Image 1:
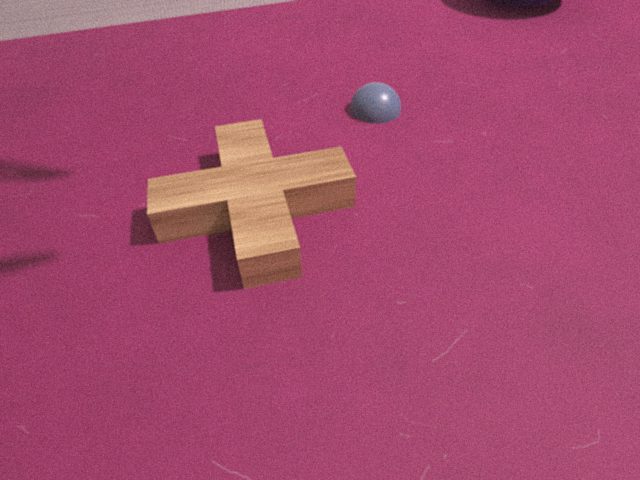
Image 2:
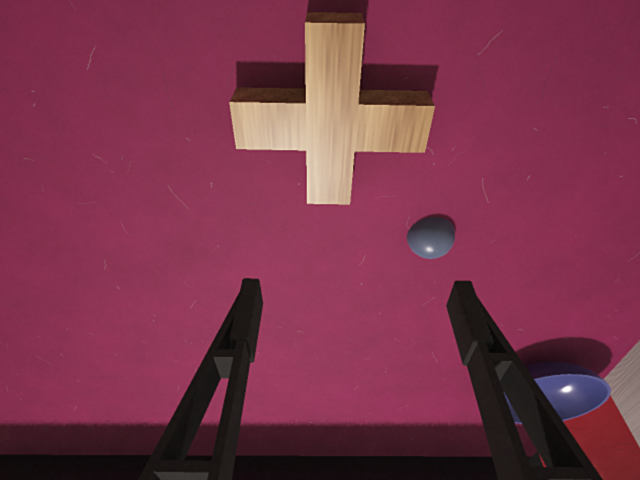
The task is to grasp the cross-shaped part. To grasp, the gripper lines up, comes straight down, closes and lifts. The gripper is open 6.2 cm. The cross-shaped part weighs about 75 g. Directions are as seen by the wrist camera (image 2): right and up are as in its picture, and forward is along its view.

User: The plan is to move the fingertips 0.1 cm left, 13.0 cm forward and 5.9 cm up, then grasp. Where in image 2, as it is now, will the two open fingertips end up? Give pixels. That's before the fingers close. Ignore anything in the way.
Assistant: (289, 176) and (382, 177)

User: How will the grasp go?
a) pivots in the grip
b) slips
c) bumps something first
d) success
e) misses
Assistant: d

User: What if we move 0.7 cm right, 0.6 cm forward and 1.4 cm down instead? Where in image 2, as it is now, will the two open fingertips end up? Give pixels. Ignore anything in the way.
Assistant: (284, 328) and (464, 331)

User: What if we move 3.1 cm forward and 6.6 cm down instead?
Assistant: (273, 442) and (424, 444)

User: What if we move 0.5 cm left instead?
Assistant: (246, 289) and (434, 291)

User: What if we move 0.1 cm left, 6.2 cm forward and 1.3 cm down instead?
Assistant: (279, 299) and (405, 301)

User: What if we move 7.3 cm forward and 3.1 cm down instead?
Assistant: (282, 331) and (402, 333)

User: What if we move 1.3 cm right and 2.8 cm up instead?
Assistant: (301, 207) and (489, 208)

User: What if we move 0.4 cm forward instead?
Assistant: (263, 289) and (445, 291)
